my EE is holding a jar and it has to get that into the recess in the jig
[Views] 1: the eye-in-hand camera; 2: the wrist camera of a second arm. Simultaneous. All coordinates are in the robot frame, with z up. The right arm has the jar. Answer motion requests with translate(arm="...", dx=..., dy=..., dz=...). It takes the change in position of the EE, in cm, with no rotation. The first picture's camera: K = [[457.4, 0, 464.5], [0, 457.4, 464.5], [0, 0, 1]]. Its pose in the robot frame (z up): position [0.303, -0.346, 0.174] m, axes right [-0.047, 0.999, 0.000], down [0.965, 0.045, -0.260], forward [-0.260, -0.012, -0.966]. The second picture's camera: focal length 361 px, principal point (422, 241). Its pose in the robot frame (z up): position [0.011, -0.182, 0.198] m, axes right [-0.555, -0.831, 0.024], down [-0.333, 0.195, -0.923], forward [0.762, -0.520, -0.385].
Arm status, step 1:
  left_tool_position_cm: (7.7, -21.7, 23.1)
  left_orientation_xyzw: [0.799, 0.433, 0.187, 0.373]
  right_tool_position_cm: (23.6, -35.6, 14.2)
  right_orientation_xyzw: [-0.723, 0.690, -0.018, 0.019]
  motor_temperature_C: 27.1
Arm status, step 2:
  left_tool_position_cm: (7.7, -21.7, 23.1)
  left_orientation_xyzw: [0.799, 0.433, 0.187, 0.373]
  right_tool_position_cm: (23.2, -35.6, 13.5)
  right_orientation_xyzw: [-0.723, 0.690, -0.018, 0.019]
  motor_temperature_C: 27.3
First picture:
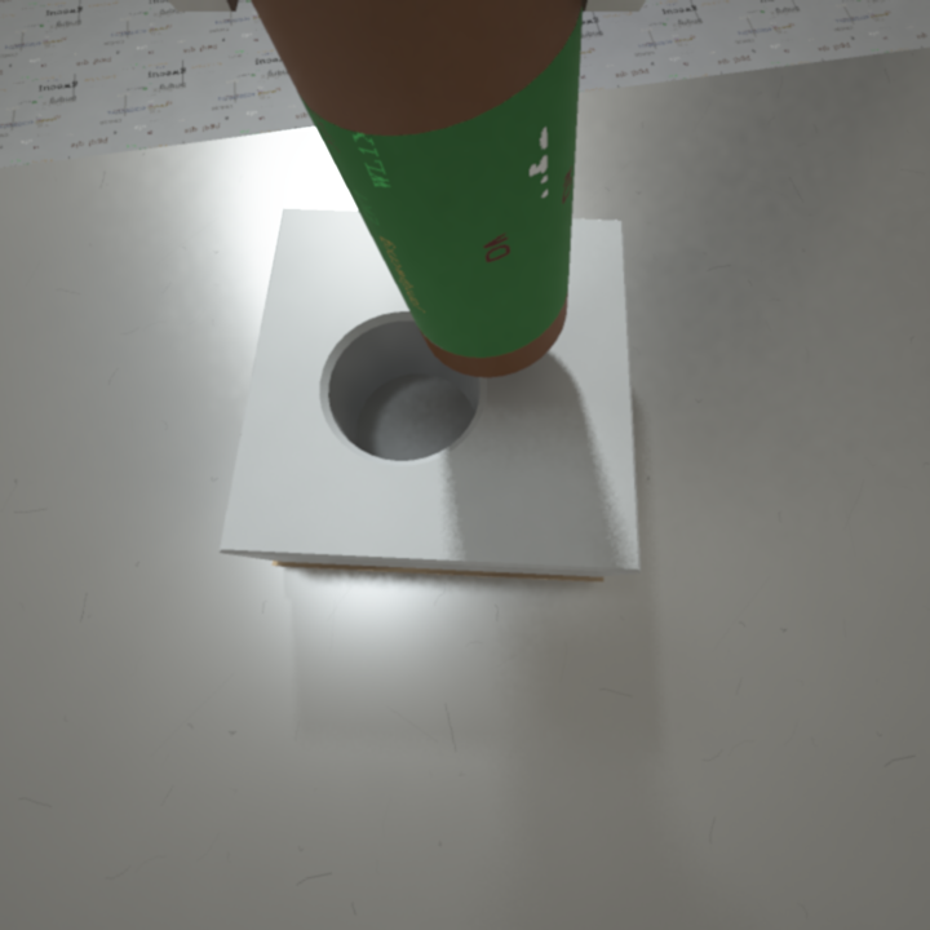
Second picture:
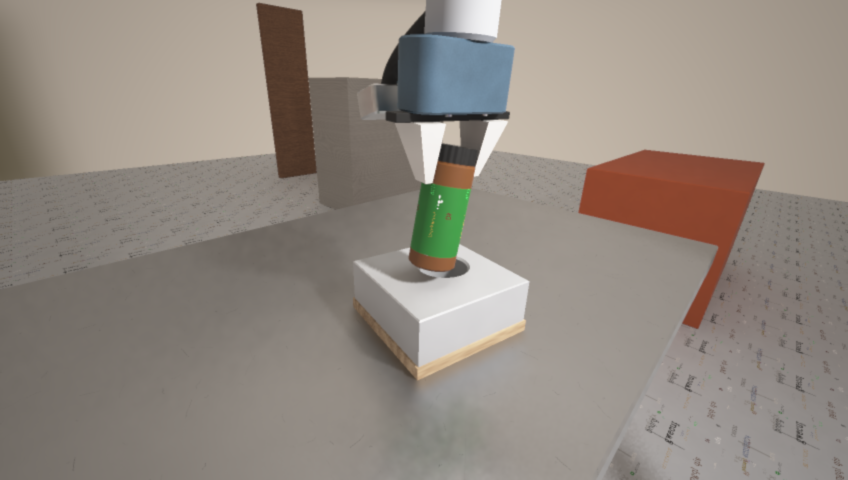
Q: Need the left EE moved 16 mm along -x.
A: translate(arm="left", dx=-1.6, dy=0.0, dz=0.0)

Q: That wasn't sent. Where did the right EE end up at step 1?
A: (23.6, -35.6, 14.2)
